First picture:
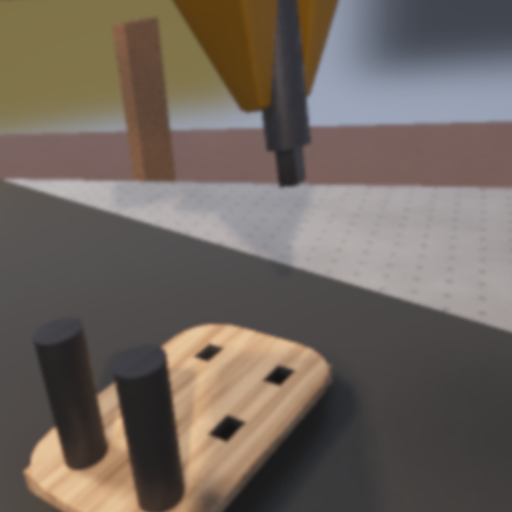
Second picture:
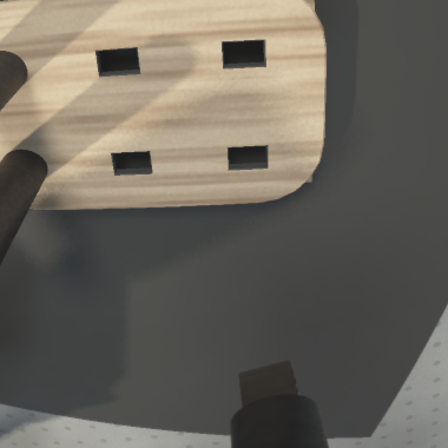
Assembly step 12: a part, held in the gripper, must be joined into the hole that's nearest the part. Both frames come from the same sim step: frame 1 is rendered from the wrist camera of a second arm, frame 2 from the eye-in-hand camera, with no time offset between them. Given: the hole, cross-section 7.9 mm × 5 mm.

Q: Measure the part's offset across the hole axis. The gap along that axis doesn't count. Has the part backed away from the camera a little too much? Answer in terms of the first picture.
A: No
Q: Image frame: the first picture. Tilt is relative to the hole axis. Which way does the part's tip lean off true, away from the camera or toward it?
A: Toward
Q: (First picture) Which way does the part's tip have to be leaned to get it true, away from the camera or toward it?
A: Away
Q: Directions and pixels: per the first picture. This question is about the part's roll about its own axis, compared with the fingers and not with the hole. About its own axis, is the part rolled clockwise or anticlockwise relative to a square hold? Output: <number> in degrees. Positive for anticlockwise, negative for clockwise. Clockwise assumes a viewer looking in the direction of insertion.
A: +20
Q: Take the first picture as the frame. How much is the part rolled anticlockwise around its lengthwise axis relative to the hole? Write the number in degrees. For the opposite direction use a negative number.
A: +14
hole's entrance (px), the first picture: (279, 375)
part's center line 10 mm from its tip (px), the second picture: (276, 432)
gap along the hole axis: 52 mm
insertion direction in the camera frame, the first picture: [0.12, 0.88, 0.45]
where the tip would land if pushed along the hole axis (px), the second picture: (249, 178)
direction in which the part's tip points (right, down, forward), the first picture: [0.19, 0.93, 0.33]
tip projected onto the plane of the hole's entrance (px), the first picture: (296, 380)
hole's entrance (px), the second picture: (247, 158)
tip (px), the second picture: (267, 375)
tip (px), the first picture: (292, 183)
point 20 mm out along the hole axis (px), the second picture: (254, 213)
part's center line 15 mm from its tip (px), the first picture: (284, 111)
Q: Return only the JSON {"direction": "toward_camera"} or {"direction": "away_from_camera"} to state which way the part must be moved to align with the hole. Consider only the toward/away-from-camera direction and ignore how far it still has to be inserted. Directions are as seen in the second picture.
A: {"direction": "toward_camera"}
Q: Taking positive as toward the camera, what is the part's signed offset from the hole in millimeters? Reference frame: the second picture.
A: -5 mm
